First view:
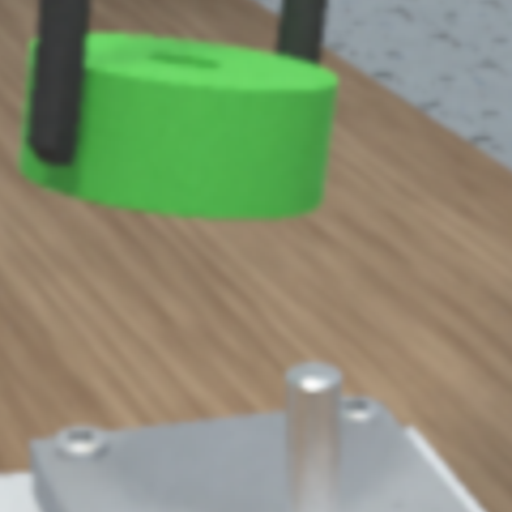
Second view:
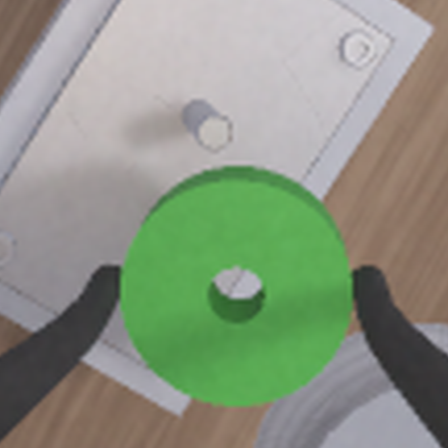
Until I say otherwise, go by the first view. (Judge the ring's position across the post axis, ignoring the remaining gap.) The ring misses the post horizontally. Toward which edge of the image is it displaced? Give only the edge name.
left
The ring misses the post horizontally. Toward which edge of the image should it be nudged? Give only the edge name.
right
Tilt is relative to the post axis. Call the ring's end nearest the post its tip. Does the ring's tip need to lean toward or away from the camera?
It needs to lean away from the camera.
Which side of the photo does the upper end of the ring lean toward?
The right.
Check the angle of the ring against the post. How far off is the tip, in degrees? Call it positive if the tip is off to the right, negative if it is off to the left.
-7°
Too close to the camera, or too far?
Too far.
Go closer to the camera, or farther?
Closer.
